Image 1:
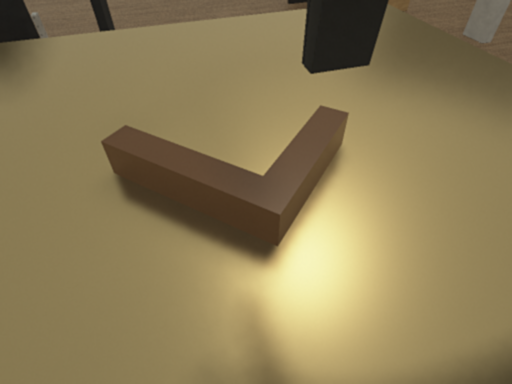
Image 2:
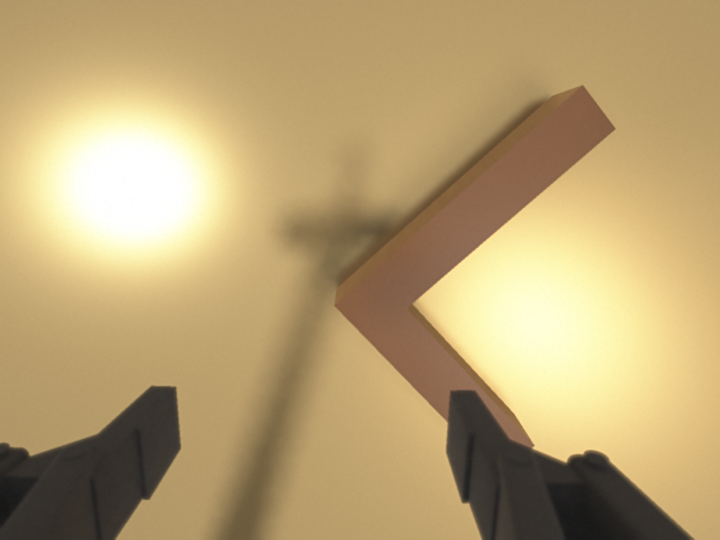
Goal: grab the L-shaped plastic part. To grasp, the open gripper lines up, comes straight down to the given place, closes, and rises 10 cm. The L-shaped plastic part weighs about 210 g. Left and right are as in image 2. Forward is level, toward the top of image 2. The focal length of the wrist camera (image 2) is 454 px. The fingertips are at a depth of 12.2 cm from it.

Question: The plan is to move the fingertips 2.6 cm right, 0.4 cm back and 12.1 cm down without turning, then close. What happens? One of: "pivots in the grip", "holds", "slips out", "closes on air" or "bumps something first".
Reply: holds

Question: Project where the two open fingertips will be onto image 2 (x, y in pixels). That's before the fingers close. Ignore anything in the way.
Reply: (315, 299) and (450, 302)

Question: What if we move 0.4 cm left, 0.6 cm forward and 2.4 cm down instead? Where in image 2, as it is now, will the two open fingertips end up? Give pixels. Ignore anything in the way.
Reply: (194, 358) and (421, 361)

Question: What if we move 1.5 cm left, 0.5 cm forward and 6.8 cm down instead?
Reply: (204, 316) and (379, 319)

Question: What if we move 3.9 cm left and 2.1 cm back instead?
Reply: (44, 487) and (304, 490)

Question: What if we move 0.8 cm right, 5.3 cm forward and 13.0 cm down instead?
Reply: (280, 189) and (418, 192)

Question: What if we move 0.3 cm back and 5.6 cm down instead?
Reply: (234, 347) and (418, 349)

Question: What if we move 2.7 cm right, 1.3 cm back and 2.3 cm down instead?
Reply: (292, 414) and (513, 417)

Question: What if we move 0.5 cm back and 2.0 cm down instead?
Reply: (205, 396) and (434, 399)
